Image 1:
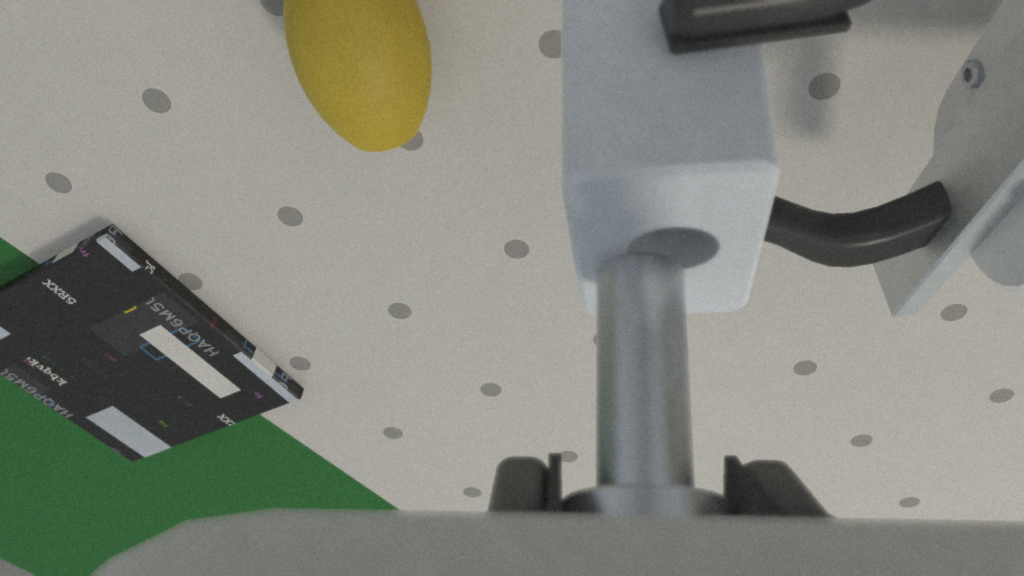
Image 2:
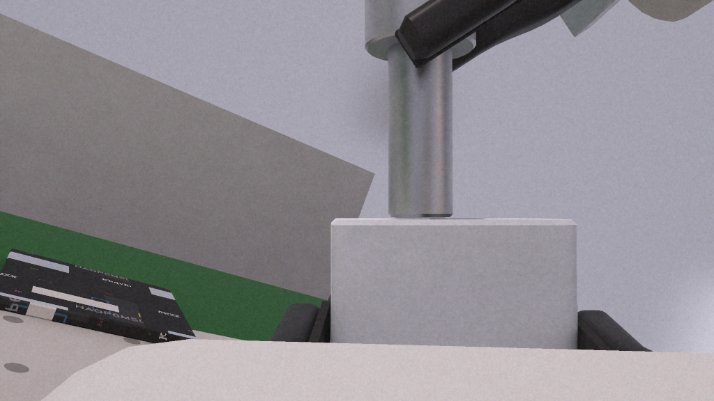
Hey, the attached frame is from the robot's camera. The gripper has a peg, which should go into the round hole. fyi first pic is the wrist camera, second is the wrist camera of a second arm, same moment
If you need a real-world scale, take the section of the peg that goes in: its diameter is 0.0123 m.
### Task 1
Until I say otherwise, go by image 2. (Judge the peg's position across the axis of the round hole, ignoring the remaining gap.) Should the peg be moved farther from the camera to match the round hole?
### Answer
No
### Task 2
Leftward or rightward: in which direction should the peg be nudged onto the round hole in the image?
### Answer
Rightward
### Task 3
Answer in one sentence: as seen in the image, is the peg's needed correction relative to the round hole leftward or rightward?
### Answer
Its needed correction is rightward.
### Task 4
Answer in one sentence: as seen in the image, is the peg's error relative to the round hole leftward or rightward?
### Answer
Its error is leftward.
